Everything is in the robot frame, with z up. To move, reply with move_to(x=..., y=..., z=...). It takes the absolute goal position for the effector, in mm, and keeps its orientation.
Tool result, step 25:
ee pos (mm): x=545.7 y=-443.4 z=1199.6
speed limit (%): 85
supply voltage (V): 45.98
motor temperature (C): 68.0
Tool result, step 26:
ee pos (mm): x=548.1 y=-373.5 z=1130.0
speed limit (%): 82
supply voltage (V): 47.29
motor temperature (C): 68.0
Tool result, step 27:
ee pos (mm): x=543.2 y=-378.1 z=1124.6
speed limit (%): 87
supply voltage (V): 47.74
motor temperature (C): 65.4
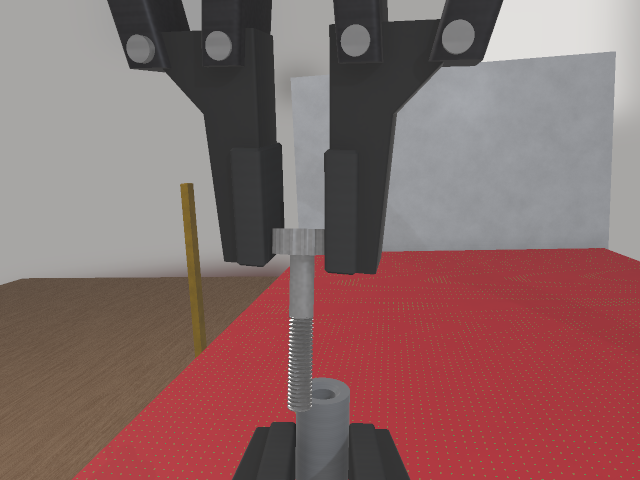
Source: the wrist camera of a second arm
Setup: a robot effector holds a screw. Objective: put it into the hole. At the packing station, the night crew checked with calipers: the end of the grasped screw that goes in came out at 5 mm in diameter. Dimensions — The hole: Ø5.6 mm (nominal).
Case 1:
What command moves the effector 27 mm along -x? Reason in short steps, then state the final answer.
Now at x=543.2 y=-378.1 z=1124.6
Move by x=-27.0 y=0.0 z=0.0
x: 543.2 - 27.0 = 516.2
y: -378.1 + 0.0 = -378.1
z: 1124.6 + 0.0 = 1124.6
Answer: move_to(x=516.2, y=-378.1, z=1124.6)
